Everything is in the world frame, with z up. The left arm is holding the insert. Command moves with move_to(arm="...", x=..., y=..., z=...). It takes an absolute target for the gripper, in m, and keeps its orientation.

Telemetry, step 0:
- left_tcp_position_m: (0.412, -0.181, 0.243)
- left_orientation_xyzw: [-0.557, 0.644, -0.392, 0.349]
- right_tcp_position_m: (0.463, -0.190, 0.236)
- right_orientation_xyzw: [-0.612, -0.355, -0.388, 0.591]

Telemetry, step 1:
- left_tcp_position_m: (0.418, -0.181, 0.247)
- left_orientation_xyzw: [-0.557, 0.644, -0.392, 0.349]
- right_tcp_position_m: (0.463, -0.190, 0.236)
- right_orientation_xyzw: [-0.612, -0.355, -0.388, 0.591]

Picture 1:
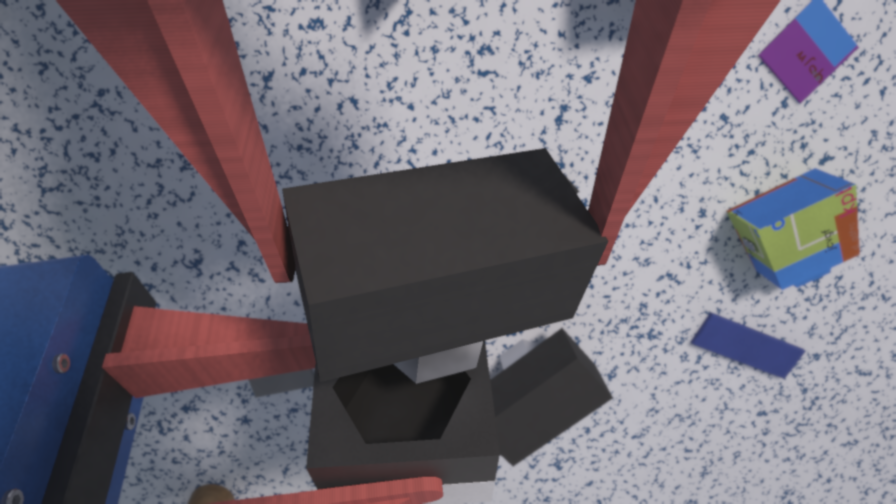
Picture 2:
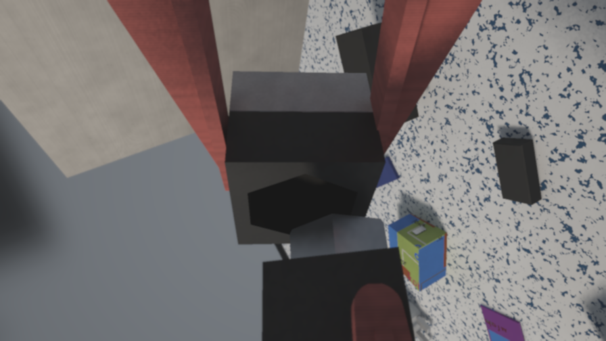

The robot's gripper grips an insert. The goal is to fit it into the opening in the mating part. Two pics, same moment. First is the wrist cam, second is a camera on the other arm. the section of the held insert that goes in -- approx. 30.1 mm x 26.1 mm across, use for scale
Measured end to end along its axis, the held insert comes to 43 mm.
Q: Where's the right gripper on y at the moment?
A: -0.190

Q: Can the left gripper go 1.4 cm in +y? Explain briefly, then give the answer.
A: Now at (0.418, -0.181, 0.247)
Move by (0.000, 0.014, 0.000)
x: 0.418 + 0.000 = 0.418
y: -0.181 + 0.014 = -0.167
z: 0.247 + 0.000 = 0.247
=> move_to(arm="left", x=0.418, y=-0.167, z=0.247)
